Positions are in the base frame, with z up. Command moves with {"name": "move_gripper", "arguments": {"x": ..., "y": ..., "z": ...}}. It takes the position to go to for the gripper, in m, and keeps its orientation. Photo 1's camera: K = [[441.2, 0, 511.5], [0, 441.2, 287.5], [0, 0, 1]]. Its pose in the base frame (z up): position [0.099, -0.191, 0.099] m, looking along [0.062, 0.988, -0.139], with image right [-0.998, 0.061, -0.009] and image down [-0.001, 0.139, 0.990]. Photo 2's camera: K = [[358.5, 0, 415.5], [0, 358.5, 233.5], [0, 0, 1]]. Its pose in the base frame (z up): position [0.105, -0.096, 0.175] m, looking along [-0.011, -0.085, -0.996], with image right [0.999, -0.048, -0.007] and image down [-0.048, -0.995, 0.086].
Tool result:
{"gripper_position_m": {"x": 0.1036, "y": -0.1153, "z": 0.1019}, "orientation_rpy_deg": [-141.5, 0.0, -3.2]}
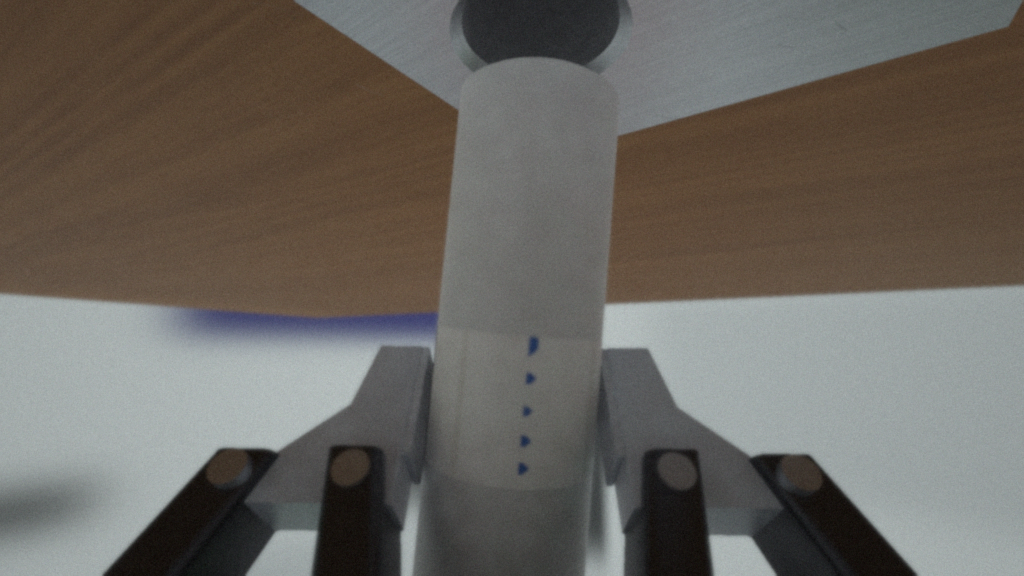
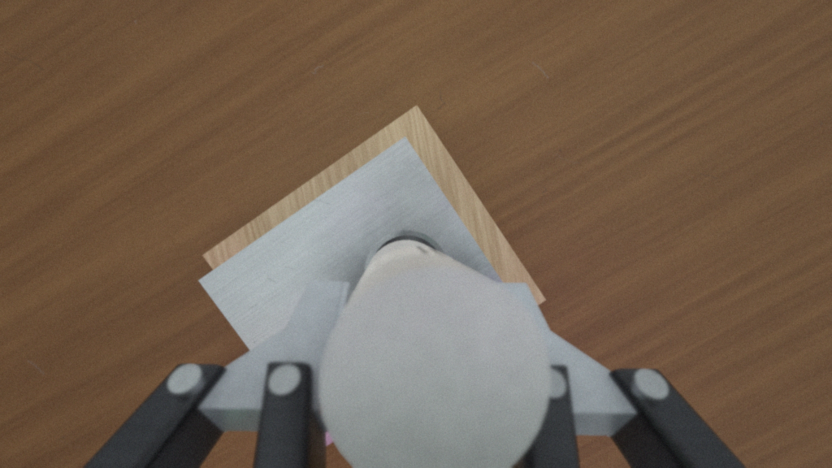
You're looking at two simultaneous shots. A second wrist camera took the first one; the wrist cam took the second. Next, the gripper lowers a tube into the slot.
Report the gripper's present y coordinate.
-0.1153 m
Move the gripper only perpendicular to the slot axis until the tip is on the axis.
{"name": "move_gripper", "arguments": {"x": 0.1036, "y": -0.1152, "z": 0.1019}}
